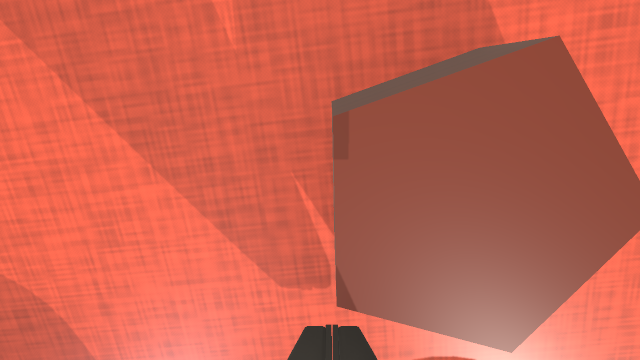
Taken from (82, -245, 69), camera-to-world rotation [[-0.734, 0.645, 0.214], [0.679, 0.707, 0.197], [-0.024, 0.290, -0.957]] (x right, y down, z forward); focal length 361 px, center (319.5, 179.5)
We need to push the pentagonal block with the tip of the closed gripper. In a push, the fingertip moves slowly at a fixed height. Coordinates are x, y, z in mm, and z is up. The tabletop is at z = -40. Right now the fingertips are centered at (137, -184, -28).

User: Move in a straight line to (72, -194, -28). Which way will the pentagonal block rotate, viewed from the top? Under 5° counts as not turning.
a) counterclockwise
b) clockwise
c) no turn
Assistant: a

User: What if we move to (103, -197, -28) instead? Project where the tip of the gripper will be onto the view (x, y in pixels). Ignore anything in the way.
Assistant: (385, 245)

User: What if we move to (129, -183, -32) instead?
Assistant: (352, 317)

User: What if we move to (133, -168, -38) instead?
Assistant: (369, 339)
